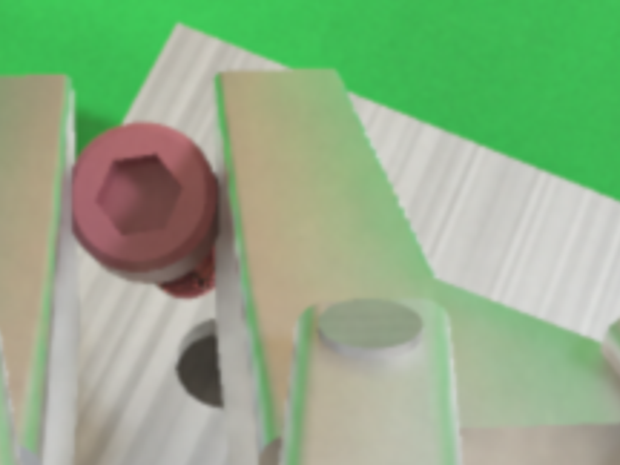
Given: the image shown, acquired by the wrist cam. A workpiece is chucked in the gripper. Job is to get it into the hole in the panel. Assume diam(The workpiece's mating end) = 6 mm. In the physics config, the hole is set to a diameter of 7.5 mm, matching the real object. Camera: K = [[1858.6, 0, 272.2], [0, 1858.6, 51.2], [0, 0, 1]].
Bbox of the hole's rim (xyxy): [175, 317, 271, 408]
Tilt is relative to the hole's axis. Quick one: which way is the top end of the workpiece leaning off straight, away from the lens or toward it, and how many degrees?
Toward the lens, 15°
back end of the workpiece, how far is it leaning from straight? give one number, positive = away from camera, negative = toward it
-15°
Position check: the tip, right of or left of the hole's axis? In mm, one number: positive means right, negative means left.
-3
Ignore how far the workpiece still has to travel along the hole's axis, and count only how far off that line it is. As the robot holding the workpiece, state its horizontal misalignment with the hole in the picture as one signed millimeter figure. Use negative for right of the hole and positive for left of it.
+3 mm
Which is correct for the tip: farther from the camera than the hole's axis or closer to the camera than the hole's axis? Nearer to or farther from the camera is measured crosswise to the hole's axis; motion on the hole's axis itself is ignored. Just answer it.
Farther
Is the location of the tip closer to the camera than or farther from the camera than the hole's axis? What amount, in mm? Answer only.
Farther, 2 mm
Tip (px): (187, 259)
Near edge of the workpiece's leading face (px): (185, 300)
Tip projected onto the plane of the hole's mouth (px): (181, 339)
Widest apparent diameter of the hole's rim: 96 px
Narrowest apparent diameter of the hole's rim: 90 px
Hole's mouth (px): (223, 362)
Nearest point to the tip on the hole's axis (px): (232, 284)
